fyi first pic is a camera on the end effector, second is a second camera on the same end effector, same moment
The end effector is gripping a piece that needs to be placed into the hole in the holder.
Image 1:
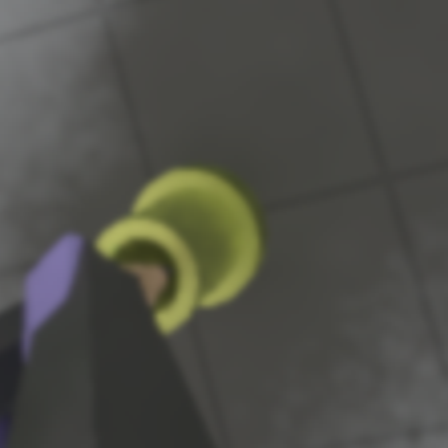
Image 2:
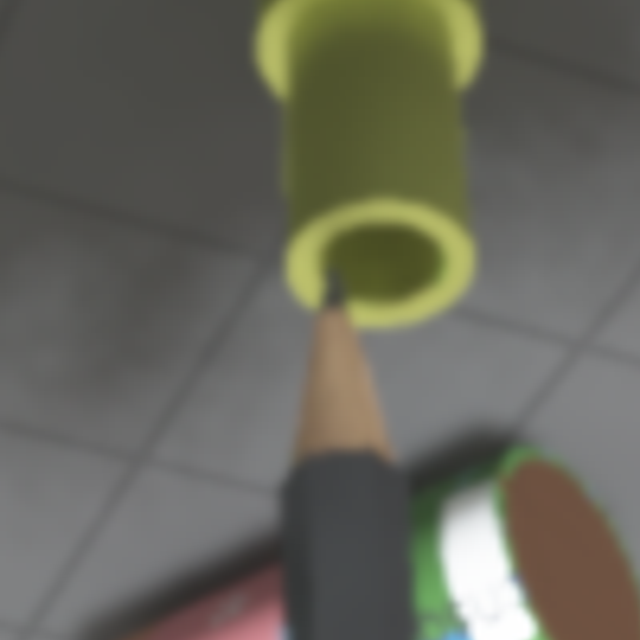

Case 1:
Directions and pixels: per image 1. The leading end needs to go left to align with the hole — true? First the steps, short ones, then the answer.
Leading end at [167, 270], hole at [142, 277]
Gap along the axis ≈ 1.4 mm
Pushed straight in, it lands at [170, 267]
Its miss has a component of 28.3 px right
Scale that way ≈ 8.2 px/mm
Offset = 28.3 / 8.2 = 3.5 mm
Answer: yes
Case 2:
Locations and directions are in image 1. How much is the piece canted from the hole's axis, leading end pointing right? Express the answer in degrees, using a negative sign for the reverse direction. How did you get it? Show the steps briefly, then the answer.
Leading end at [167, 270]
30 mm back along its center line: [65, 327]
If it were straight, that would be at [81, 339]
The difference has a component of 16.2 px left
At about 9.6 px/mm, that's 16.2 / 9.6 = 1.7 mm
Its back end leans asin(1.7 / 30) = 3° that way, so its leading end points right
Answer: 3
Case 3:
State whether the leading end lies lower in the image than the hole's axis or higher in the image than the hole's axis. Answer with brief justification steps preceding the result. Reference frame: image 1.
Leading end at [167, 270], hole at [142, 277]
Gap along the axis ≈ 1.4 mm
Pushed straight in, it lands at [170, 267]
Its miss has a component of 12.4 px up in the image
Scale that way ≈ 8.71 px/mm
Offset = 12.4 / 8.71 = 1.4 mm
Answer: higher
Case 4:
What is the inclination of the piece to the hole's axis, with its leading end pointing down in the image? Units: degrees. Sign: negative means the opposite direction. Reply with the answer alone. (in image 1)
2
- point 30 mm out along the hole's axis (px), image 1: [53, 346]
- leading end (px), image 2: [331, 270]
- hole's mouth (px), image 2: [380, 265]
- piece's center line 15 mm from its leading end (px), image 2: [341, 452]
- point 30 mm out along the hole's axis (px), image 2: [399, 633]
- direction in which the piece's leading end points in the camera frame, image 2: [-0.06, -0.70, 0.71]
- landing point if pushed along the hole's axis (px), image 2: [330, 255]
